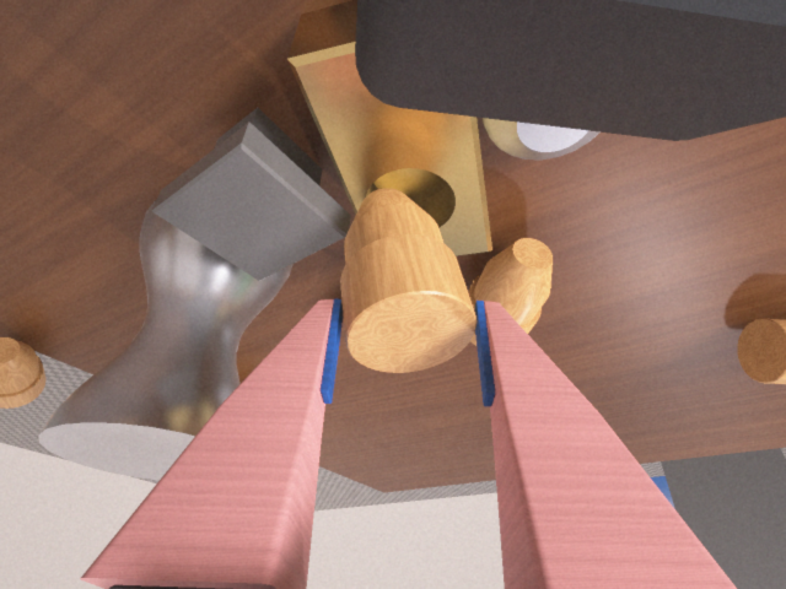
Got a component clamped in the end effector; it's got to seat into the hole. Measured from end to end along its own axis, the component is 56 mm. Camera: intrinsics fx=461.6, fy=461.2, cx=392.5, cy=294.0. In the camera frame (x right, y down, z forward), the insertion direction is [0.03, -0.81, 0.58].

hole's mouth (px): [410, 204]
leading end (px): [385, 209]
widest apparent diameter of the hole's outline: 90 px
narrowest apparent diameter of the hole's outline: 67 px
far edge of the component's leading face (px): [385, 228]
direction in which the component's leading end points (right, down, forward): [-0.14, -0.74, 0.66]
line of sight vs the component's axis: 38°
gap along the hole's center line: 1.8 mm
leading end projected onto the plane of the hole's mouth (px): [385, 205]

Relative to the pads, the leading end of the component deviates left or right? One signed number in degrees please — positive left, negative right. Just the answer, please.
10

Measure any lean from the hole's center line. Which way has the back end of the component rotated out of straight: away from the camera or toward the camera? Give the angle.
Toward the camera, 6°

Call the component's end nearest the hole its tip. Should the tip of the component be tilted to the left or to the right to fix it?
The tip should be tilted to the right.

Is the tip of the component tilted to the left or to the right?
The tip is tilted to the left.

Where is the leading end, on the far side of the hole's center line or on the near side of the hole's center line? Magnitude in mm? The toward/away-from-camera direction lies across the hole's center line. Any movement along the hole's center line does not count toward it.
0.7 mm to the far side
